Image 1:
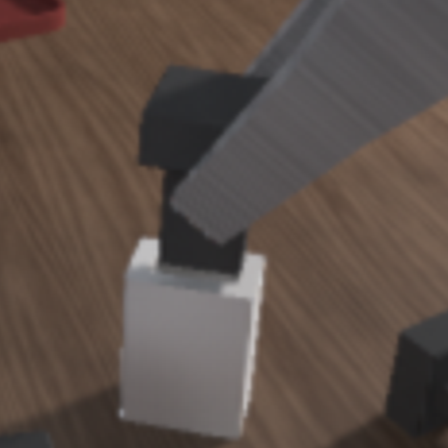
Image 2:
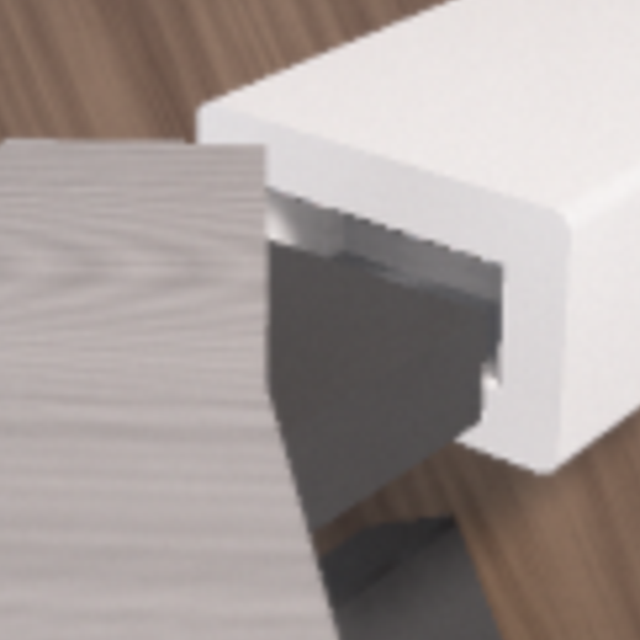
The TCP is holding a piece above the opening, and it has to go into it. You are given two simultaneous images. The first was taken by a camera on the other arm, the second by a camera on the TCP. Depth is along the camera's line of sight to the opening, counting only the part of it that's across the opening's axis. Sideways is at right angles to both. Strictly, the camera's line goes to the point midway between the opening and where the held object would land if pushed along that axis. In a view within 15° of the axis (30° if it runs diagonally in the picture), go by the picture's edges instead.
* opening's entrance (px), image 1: (196, 267)
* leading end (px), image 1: (201, 261)
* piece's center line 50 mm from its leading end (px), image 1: (215, 102)
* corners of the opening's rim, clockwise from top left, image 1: (158, 252), (240, 264), (235, 283), (150, 270)
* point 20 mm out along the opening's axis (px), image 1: (200, 208)
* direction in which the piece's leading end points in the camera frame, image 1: [-0.08, 0.93, 0.36]
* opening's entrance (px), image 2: (371, 283)
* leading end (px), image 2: (361, 324)
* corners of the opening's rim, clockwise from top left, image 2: (256, 188), (498, 269), (493, 383), (257, 296)
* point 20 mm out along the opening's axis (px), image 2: (207, 375)
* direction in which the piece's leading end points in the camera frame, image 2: [0.59, -0.29, 0.76]
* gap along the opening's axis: 3.5 mm
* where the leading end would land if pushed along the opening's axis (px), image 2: (387, 308)
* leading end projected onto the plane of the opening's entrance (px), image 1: (200, 271)
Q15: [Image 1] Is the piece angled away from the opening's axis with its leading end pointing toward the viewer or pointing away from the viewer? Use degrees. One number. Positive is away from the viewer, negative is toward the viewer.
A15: -1
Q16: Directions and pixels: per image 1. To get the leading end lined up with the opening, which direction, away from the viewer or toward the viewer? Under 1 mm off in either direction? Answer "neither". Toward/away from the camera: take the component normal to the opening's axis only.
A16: away
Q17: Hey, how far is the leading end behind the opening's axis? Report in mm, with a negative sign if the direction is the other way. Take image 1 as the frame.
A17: -2.0
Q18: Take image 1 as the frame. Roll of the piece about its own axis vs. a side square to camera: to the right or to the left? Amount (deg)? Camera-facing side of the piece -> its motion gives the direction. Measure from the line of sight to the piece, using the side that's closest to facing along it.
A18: left, 8°
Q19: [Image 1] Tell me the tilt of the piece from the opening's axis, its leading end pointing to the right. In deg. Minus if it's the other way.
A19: -1
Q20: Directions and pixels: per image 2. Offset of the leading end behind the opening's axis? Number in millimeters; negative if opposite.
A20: -0.2
